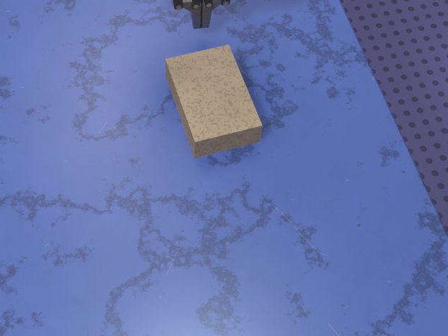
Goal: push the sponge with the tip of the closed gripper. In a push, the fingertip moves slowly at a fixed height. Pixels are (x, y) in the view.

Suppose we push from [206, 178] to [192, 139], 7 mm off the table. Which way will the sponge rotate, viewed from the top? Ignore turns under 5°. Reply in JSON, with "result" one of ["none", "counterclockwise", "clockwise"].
{"result": "clockwise"}
